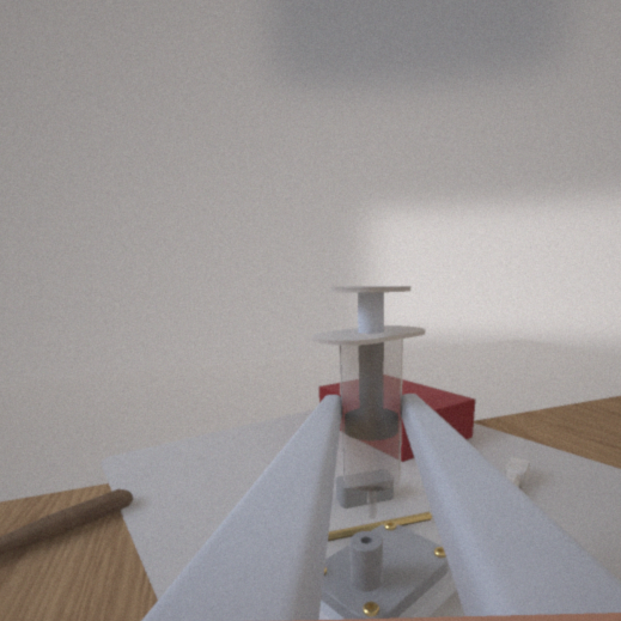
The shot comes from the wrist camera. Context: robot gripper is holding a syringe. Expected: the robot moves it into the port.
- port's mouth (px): [366, 540]
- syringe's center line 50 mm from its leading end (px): [371, 398]
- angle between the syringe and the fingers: 90°
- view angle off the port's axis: 54°
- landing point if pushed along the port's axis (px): [372, 540]
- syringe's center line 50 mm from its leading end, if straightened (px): [371, 398]
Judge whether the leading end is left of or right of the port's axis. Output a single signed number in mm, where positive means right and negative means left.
+2.4
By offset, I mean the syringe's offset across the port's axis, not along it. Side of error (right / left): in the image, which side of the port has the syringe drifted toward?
Right
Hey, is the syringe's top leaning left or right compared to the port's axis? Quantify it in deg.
0°
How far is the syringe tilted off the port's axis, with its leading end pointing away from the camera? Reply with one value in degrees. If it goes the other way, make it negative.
0
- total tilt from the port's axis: 0°
